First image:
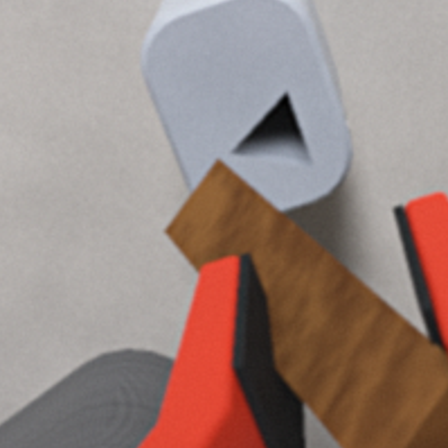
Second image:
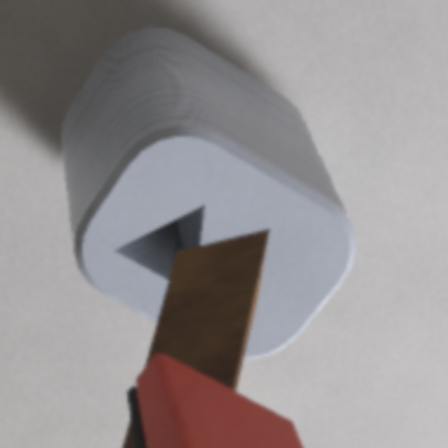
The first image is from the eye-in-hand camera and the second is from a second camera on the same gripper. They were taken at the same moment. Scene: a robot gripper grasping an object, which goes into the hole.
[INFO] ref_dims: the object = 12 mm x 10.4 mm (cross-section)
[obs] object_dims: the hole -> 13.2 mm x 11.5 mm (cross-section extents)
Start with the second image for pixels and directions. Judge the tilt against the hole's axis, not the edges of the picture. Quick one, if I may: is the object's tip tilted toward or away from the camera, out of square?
Toward
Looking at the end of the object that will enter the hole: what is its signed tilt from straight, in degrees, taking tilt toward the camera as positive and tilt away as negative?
12°
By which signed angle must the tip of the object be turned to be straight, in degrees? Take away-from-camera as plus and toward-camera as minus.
+12°
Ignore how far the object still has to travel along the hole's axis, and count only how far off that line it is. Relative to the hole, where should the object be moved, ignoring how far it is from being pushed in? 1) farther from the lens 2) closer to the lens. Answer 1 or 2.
1
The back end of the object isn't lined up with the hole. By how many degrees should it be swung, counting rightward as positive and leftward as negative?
+21°
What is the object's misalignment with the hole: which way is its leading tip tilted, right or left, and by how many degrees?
Right, 21 degrees
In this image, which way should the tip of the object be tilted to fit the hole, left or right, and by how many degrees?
Left, 21 degrees
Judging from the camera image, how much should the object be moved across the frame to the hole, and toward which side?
7 mm toward the left
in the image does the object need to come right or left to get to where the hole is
left
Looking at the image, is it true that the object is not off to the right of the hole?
No
